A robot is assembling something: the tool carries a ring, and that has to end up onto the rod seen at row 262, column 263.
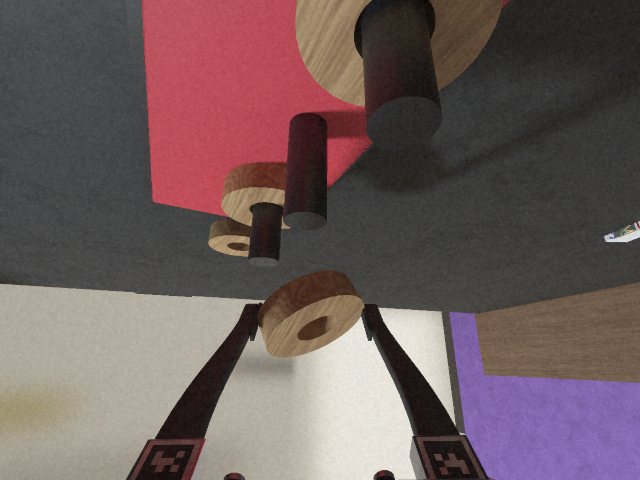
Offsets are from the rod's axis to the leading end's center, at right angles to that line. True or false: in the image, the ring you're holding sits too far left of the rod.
False
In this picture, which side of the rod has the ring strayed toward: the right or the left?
It has strayed toward the right.
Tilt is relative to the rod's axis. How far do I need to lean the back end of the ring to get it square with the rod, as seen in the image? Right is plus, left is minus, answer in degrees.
-22°
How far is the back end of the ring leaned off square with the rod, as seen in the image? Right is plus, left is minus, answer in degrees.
22°
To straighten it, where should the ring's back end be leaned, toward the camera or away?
It should be leaned away from the camera.
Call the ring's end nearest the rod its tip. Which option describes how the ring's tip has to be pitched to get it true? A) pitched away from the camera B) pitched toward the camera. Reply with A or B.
B
